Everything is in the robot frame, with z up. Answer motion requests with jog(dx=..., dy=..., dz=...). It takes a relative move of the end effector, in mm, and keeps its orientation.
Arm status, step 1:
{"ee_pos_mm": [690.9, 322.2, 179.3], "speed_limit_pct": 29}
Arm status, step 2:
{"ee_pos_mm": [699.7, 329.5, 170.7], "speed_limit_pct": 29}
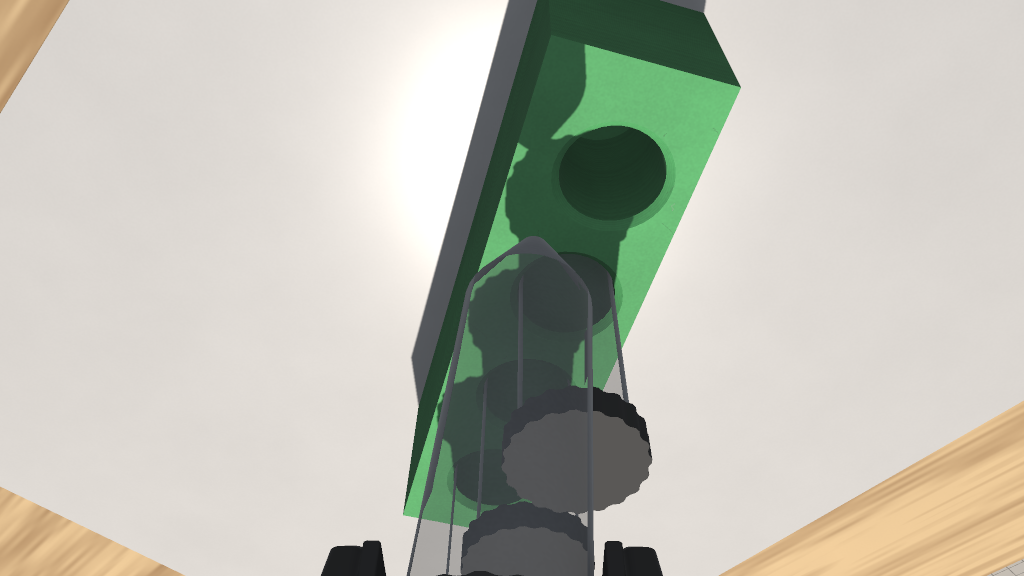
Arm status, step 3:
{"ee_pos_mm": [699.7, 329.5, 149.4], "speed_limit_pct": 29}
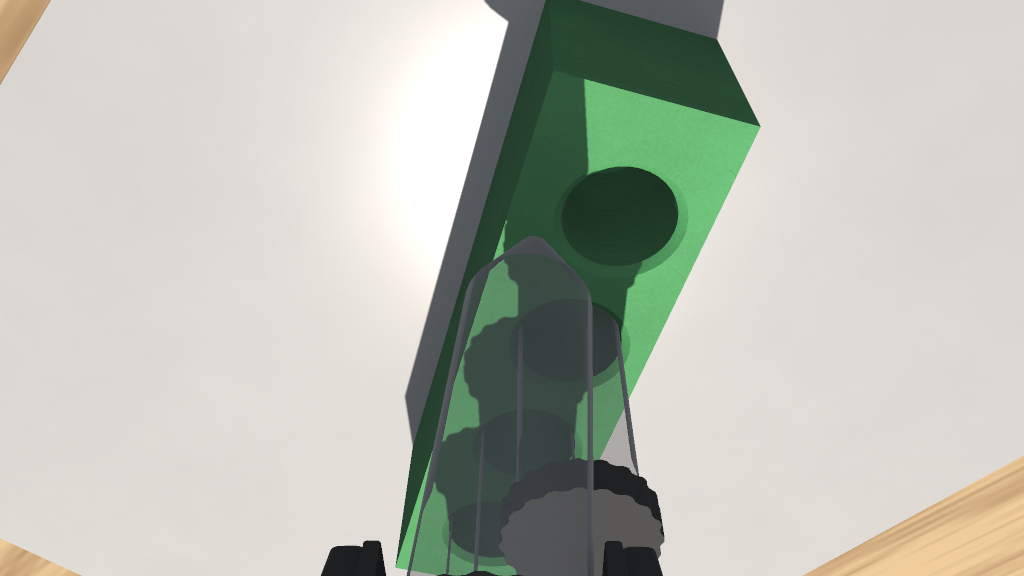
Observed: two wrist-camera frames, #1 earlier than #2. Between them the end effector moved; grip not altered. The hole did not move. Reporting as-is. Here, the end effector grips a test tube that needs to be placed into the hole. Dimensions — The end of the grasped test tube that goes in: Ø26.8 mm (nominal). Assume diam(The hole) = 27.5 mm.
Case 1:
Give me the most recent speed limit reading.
29%
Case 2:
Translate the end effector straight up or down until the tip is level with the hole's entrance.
jog(dx=0.0, dy=0.0, dz=-5.8)
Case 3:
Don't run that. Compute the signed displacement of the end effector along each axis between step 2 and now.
[0.0, 0.0, -21.3]
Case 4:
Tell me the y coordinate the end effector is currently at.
329.5
